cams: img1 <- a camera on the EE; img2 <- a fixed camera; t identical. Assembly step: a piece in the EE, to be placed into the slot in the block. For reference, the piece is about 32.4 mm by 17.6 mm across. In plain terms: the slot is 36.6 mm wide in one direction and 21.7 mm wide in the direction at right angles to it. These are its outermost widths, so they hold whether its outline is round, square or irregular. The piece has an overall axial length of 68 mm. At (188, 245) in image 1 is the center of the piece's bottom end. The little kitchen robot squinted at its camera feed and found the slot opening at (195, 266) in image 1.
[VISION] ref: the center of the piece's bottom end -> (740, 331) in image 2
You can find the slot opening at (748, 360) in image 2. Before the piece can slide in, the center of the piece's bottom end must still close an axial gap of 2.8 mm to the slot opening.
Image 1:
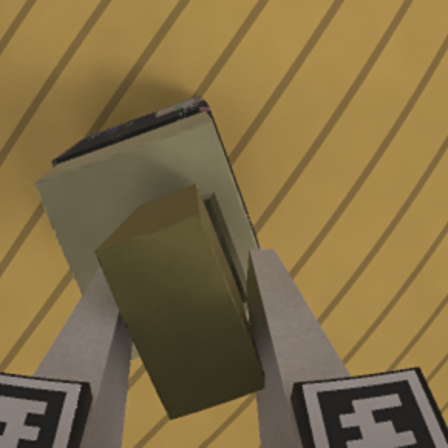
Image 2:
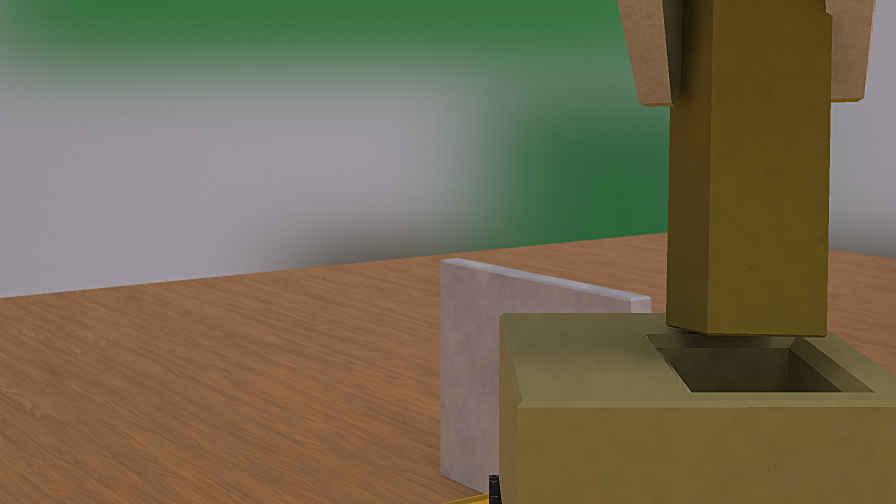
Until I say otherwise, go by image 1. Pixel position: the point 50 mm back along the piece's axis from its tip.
(185, 293)
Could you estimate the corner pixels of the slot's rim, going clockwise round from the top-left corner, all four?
(139, 224), (209, 199), (249, 304), (182, 326)
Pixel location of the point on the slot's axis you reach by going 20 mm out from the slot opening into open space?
(198, 294)
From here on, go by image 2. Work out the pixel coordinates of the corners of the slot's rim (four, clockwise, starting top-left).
(658, 336), (789, 336), (856, 388), (699, 389)
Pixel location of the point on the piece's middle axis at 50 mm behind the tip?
(745, 17)
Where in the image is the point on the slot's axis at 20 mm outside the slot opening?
(752, 230)
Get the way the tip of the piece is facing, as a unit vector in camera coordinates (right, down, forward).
[-0.02, 1.00, -0.02]
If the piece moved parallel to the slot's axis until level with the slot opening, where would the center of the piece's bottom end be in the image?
(739, 349)
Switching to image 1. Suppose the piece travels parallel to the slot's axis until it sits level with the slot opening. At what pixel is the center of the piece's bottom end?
(187, 242)
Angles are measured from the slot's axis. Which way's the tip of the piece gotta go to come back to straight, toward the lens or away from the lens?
Toward
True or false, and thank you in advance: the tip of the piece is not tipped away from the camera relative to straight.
False
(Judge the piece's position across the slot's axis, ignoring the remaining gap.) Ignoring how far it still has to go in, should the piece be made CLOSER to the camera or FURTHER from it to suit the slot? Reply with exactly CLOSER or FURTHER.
FURTHER
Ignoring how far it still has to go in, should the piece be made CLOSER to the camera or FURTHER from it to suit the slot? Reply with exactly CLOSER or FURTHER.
FURTHER
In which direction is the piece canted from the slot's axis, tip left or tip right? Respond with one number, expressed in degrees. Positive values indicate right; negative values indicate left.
1
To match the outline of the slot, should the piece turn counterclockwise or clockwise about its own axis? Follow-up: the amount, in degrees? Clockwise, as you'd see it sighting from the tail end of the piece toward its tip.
Clockwise, 1°
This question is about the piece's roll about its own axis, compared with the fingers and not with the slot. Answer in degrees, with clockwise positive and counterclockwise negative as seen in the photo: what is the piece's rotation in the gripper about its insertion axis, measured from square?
-21°
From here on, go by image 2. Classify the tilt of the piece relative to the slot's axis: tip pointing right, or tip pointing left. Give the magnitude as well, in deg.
Right, 1°
